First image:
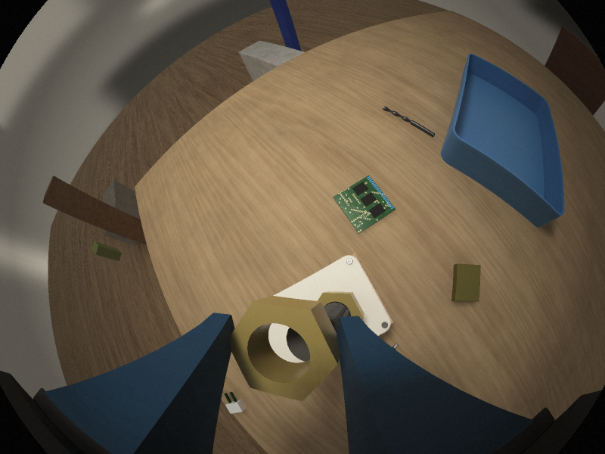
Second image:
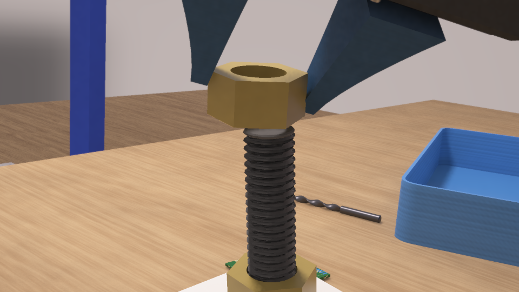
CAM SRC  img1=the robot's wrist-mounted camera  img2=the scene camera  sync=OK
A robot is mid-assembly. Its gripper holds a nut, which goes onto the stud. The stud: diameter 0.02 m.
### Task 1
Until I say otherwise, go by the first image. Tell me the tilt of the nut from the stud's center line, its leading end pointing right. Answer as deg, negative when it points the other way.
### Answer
-4

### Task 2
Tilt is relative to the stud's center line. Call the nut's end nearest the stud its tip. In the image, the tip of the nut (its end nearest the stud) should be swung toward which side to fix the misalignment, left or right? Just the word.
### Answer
right
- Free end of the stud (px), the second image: (269, 128)
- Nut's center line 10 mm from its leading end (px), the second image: (257, 89)
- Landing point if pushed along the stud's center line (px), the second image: (256, 127)
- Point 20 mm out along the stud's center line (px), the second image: (268, 75)
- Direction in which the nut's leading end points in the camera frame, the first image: [0.26, 0.19, 0.95]
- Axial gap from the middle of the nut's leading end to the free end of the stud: 5 mm
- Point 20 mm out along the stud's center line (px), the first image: (289, 357)
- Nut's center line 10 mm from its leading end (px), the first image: (284, 347)

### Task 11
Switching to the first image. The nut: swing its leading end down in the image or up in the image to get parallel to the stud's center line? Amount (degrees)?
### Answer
3° down
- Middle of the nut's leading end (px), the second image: (256, 115)

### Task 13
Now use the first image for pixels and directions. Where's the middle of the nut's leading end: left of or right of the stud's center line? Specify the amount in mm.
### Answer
4 mm left

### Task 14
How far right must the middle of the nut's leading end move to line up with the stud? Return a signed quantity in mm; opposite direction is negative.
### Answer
4
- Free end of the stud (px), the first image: (308, 341)
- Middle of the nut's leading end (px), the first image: (293, 338)

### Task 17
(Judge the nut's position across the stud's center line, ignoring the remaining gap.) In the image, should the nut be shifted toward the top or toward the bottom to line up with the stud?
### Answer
Toward the bottom

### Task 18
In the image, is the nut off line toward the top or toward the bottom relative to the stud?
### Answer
Toward the top
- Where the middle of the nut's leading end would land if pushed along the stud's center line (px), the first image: (297, 335)
